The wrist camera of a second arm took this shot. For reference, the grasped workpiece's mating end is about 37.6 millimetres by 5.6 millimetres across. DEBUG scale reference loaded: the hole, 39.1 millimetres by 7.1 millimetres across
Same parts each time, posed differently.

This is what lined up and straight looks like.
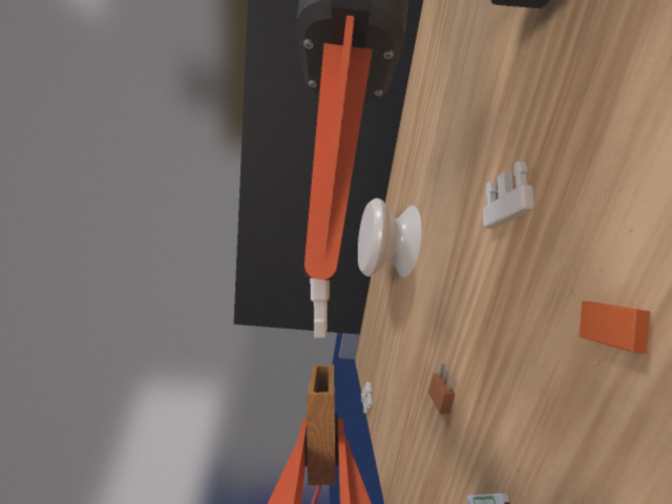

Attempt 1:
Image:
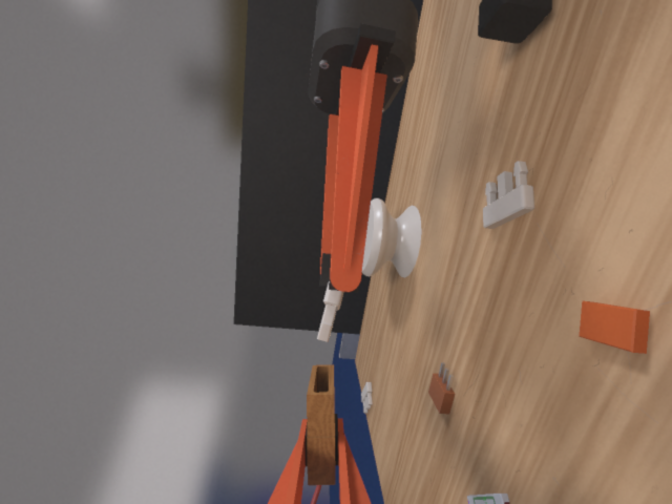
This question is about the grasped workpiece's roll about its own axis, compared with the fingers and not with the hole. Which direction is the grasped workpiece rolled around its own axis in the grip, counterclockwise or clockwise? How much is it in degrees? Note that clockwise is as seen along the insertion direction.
clockwise, 11°
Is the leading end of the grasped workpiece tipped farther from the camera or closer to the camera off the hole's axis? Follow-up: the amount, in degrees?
closer, 9°
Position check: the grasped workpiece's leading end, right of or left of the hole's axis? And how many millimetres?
right, 1.1 mm
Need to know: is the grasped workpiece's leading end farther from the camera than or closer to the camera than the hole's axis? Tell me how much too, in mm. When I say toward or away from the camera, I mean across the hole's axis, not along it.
farther, 2.0 mm
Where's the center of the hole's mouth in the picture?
[322, 377]
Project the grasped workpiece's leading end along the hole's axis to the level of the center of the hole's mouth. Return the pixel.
[324, 376]

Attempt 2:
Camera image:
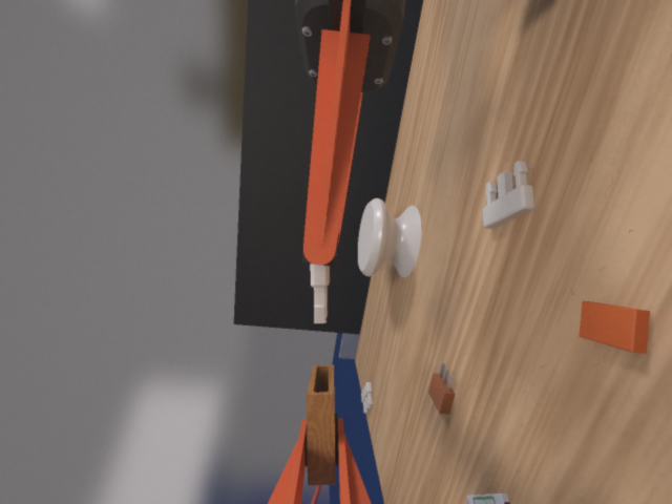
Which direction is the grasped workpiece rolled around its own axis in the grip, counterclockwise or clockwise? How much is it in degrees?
counterclockwise, 1°
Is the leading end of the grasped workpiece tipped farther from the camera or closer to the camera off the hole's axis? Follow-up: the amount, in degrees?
0°
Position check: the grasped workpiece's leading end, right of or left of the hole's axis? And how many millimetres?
right, 0.1 mm
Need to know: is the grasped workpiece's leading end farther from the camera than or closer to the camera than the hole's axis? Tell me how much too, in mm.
farther, 0.3 mm
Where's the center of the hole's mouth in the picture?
[322, 377]
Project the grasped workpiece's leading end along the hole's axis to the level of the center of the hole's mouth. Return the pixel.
[322, 377]

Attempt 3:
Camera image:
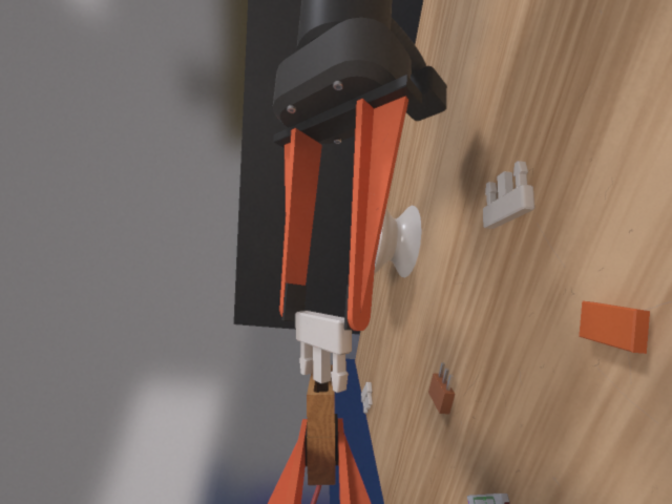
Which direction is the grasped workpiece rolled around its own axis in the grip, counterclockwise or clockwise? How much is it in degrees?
clockwise, 14°
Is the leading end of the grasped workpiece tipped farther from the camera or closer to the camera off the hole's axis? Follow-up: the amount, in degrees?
0°
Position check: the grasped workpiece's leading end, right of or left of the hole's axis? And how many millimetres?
left, 0.1 mm
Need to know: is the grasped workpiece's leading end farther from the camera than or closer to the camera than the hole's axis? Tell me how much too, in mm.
closer, 6.4 mm
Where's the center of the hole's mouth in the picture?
[322, 377]
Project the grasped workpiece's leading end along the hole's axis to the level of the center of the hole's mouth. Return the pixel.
[321, 382]

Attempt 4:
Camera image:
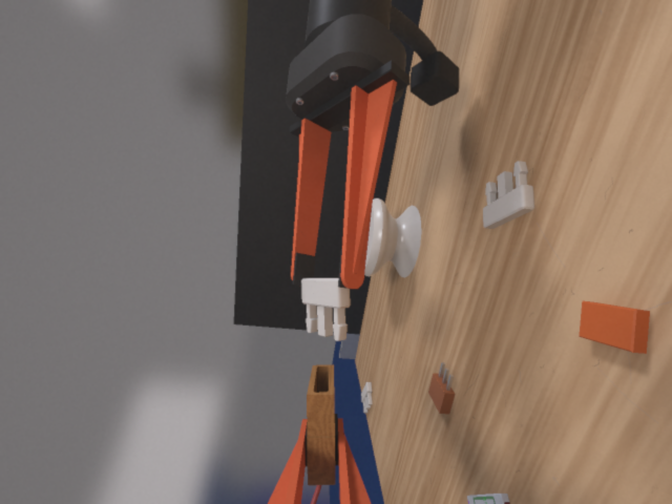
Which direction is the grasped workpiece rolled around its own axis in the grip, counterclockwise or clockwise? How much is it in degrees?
clockwise, 6°
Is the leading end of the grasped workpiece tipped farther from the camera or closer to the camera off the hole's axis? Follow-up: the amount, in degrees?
0°
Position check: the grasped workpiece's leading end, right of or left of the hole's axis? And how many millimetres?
right, 2.2 mm
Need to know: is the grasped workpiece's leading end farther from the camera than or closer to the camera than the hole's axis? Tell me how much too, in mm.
farther, 16.0 mm
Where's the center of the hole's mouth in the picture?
[322, 377]
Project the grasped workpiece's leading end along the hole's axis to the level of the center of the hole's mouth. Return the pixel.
[325, 368]

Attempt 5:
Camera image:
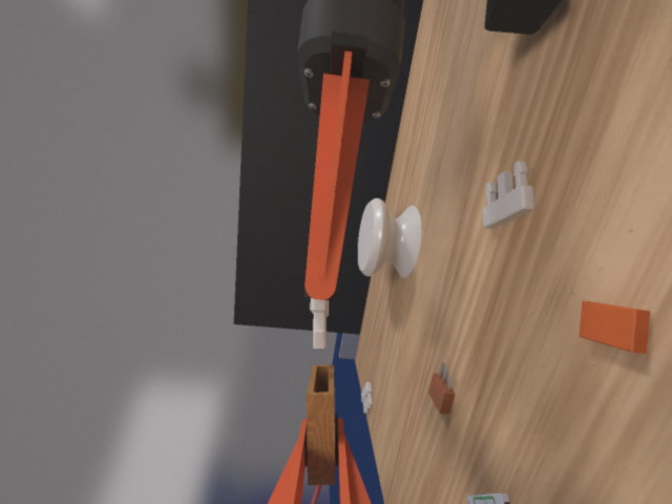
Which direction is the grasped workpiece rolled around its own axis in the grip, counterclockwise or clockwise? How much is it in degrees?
0°
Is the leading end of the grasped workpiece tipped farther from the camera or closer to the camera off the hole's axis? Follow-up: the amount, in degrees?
closer, 12°
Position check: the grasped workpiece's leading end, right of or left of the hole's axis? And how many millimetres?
left, 0.7 mm
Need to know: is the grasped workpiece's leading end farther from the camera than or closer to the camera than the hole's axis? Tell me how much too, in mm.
farther, 2.1 mm
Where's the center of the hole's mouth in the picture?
[322, 377]
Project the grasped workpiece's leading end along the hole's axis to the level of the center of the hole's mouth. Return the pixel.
[320, 376]

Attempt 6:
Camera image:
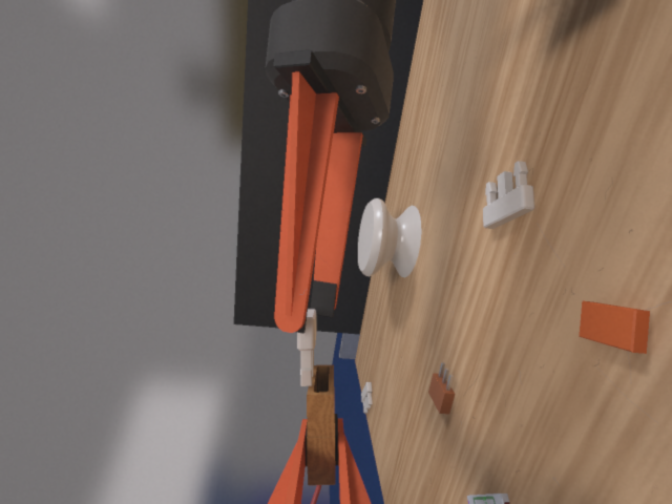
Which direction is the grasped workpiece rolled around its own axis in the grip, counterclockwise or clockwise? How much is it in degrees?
counterclockwise, 21°
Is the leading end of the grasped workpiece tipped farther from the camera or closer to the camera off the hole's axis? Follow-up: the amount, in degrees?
closer, 2°
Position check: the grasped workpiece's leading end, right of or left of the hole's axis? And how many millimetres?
left, 7.4 mm
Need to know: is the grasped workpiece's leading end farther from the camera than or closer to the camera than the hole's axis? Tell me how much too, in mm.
farther, 2.9 mm
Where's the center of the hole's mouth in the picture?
[322, 377]
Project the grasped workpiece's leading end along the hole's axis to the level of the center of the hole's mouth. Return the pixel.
[308, 376]

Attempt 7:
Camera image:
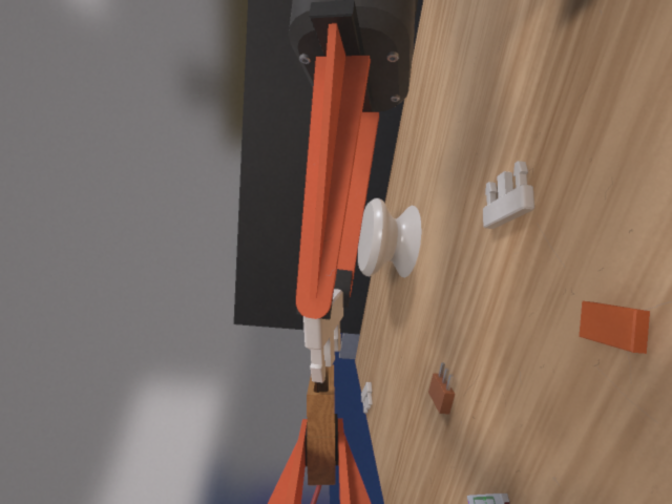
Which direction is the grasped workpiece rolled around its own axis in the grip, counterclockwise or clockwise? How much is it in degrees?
clockwise, 2°
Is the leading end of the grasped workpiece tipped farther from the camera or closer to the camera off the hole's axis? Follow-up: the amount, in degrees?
farther, 13°
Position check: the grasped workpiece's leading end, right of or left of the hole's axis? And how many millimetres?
right, 3.0 mm
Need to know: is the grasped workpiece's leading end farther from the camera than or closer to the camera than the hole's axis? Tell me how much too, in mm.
closer, 6.9 mm
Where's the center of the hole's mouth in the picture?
[322, 377]
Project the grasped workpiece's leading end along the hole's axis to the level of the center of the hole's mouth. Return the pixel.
[327, 382]
